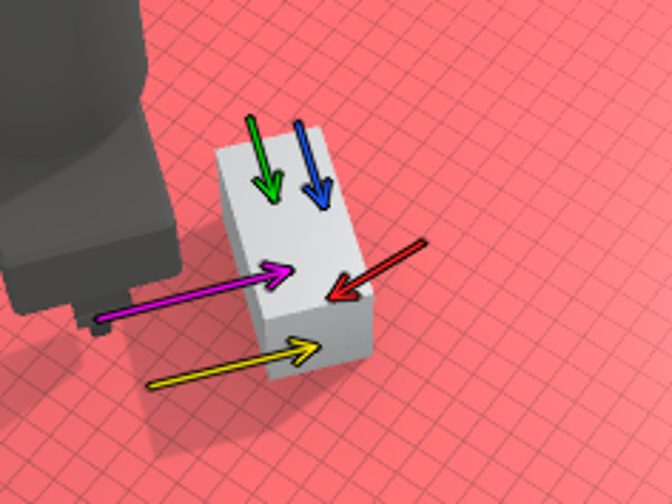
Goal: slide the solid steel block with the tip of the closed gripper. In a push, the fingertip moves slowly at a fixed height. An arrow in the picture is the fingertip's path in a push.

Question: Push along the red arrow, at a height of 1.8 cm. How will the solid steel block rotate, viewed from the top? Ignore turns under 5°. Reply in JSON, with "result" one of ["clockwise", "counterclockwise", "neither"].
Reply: {"result": "clockwise"}
